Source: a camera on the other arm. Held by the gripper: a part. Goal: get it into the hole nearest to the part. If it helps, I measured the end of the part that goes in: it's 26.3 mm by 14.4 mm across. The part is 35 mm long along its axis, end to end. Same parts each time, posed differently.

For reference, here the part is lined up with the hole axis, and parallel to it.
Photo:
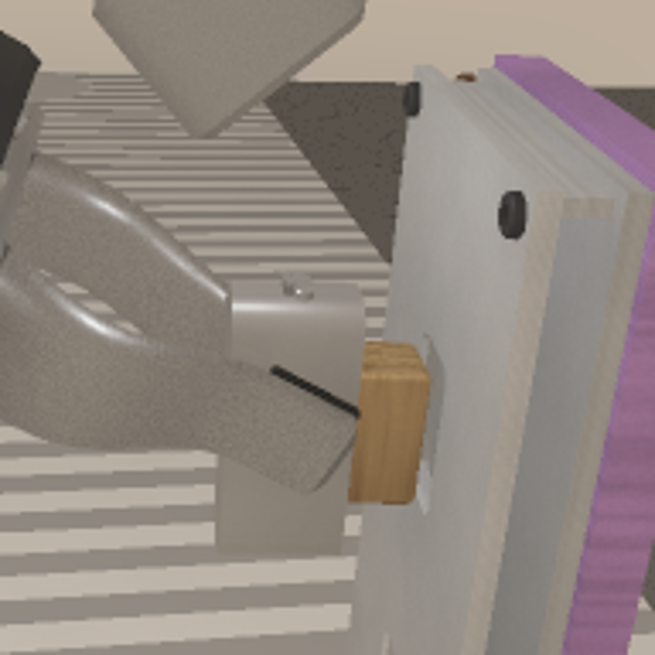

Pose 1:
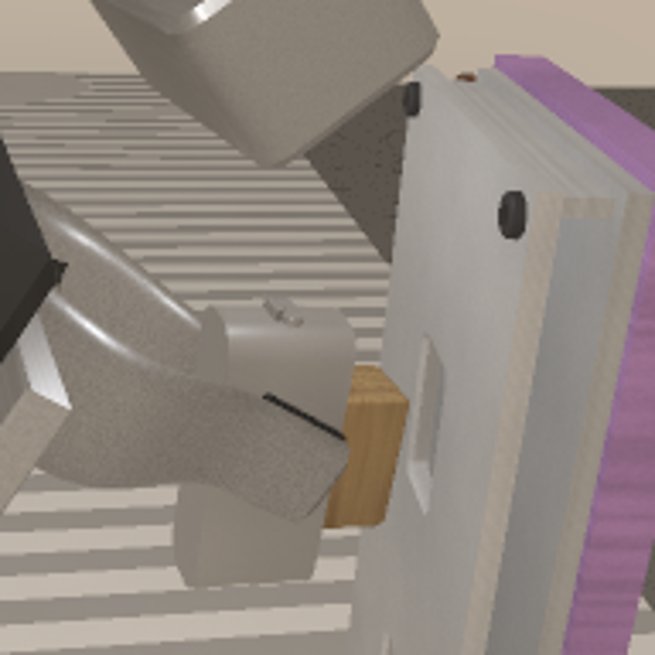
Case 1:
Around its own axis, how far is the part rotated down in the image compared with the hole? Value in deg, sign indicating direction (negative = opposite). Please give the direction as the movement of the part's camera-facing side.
-1
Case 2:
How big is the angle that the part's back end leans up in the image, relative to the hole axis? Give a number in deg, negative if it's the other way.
-2
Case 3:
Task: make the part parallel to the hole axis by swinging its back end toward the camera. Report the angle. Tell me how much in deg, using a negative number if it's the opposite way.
-13
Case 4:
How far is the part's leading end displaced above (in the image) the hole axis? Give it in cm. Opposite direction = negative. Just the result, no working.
-0.40
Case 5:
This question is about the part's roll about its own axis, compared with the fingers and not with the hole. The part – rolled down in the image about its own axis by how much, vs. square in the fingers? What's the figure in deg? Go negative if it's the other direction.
0
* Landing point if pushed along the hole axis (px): [421, 445]

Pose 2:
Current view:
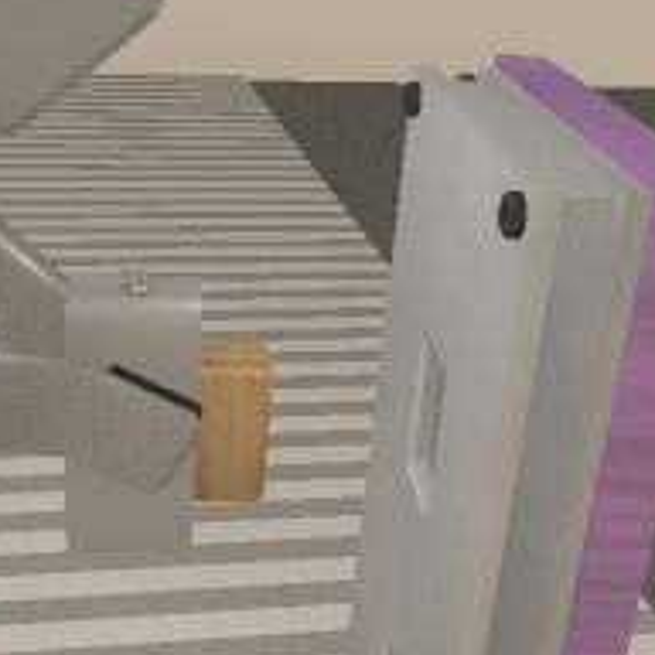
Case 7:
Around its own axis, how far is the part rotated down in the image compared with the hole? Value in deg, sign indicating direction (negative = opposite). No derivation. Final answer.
0
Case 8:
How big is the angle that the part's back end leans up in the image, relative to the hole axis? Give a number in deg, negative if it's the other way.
0
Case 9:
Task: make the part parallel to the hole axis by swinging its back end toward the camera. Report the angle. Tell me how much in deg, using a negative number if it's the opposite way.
0
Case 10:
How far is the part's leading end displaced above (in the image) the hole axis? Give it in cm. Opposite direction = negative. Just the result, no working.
0.02
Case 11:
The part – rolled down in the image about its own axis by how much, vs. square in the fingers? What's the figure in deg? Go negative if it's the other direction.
0
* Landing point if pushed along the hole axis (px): [424, 422]

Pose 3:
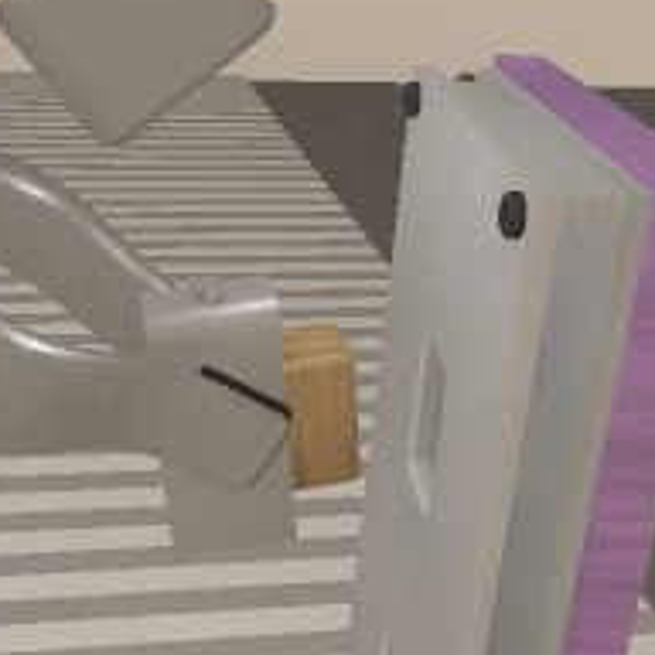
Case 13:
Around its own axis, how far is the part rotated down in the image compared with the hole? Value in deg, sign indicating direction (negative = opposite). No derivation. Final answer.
2
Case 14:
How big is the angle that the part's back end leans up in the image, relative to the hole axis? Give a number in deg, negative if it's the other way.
-10
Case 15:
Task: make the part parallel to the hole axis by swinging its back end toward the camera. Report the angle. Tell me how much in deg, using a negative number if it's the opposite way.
0
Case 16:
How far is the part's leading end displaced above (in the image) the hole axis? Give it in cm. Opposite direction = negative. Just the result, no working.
0.39
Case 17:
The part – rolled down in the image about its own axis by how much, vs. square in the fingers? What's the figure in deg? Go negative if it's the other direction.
0
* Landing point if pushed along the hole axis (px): [423, 401]

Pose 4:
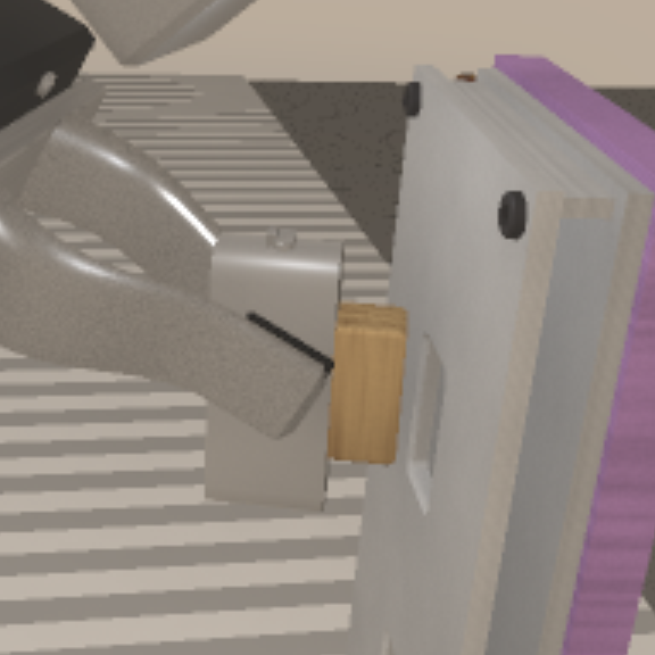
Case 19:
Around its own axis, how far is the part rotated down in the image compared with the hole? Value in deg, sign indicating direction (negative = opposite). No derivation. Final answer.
-3
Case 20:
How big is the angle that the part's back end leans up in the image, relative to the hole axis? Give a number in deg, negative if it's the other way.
5
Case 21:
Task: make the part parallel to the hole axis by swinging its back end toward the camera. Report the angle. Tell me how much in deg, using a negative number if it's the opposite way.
12
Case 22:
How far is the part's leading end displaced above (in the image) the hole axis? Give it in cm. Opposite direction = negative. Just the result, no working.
0.67
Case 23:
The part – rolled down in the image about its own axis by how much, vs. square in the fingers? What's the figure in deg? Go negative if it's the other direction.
0
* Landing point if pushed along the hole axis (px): [422, 386]
